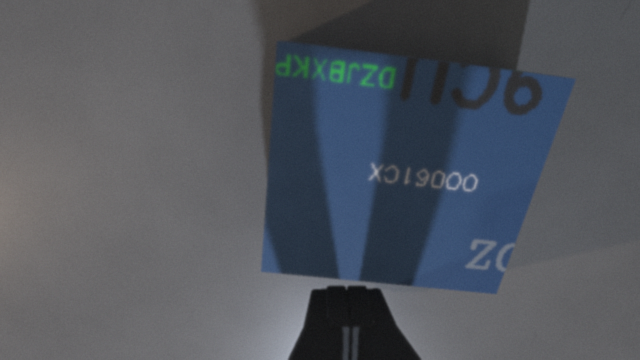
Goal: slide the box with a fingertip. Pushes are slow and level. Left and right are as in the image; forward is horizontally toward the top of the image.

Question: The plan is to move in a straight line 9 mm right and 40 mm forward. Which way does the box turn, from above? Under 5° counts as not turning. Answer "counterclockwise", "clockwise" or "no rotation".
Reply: no rotation

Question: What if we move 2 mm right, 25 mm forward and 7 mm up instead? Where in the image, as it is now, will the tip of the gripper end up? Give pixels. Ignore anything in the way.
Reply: (355, 260)

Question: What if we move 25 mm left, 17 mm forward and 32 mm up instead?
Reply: (250, 350)

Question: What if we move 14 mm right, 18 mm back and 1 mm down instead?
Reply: (383, 348)
